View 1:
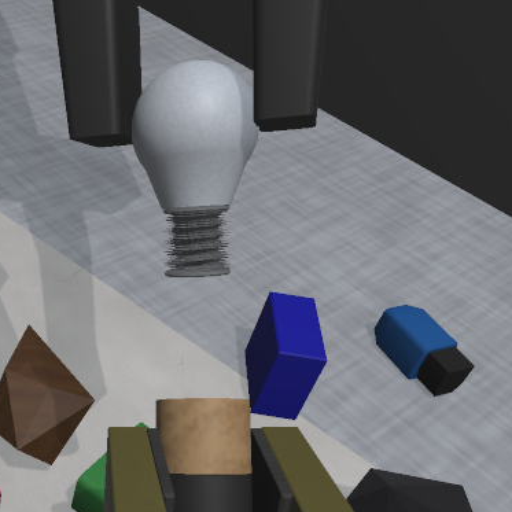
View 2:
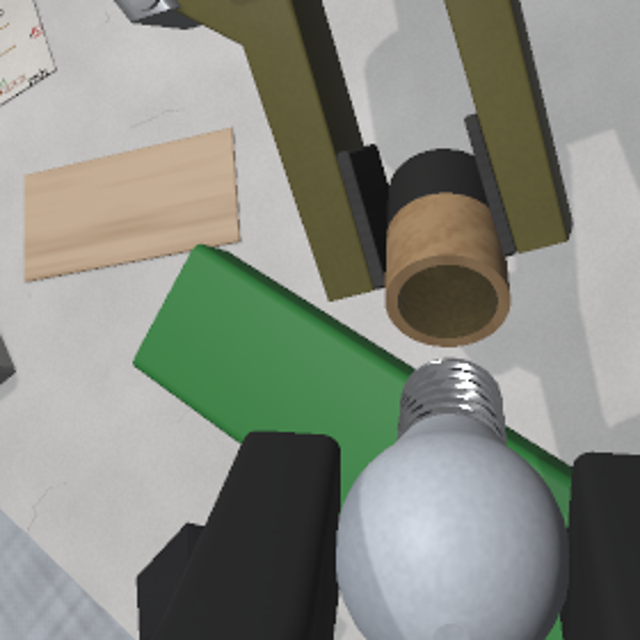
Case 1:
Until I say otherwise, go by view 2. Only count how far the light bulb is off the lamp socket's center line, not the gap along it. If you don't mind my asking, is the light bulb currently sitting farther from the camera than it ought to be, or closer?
closer
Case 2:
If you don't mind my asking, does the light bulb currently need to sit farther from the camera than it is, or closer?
farther
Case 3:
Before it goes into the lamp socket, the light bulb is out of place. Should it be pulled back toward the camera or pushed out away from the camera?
Pushed out
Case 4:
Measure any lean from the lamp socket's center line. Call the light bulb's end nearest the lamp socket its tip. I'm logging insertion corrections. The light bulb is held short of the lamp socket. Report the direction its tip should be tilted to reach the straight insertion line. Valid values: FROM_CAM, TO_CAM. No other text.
TO_CAM
